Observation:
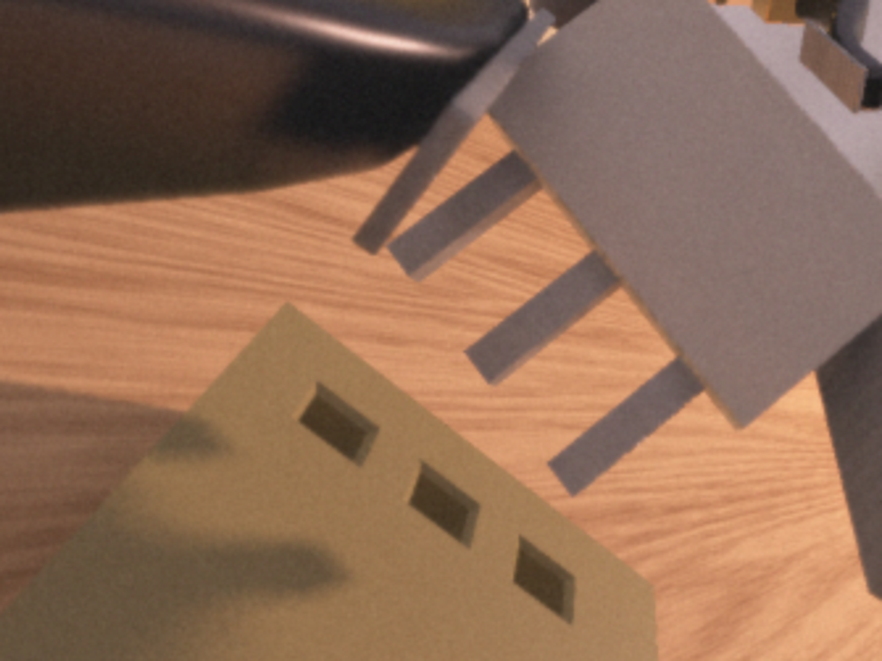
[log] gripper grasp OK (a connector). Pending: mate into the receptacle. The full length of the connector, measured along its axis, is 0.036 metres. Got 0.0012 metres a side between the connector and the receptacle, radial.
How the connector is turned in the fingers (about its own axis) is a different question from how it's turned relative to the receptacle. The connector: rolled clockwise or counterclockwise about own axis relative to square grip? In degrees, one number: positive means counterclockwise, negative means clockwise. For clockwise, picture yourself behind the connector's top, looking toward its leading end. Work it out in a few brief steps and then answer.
Across its leading end, its midline runs from (391, 249) to (574, 497)
Square in the fingers, that would run from (379, 246) to (575, 486)
So it's rolled about 21° clockwise
Answer: -21
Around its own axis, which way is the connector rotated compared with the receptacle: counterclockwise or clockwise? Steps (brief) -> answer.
Across its leading end, its midline runs from (391, 249) to (574, 497)
Matched to the receptacle, that would run from (379, 247) to (574, 483)
So it's rolled about 24° clockwise
Answer: Clockwise
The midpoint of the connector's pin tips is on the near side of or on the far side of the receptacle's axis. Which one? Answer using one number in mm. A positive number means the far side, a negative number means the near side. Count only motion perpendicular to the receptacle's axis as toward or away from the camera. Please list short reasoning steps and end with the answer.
Leading end at (479, 369), receptacle at (444, 502)
Gap along the axis ≈ 11.9 mm
Pushed straight in, it lands at (392, 462)
Its miss has a component of 6.5 px to the near side
Scale that way ≈ 5.79 px/mm
Offset = 6.5 / 5.79 = 1.1 mm
Answer: -1.1
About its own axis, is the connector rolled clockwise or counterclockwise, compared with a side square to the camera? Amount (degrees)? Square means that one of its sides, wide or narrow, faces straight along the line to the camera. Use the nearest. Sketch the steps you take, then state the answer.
Across its leading end, its midline runs from (391, 249) to (574, 497)
Square to the camera, that would run from (383, 246) to (576, 493)
So it's rolled about 11° clockwise
Answer: 11 degrees clockwise
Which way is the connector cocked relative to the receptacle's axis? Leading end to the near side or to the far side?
Near side
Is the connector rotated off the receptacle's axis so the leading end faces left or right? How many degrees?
8 degrees left
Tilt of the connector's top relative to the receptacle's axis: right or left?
Right
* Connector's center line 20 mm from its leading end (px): (657, 229)
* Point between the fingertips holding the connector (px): (687, 185)
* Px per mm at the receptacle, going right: 11.1
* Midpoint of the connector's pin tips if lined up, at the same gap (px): (531, 411)
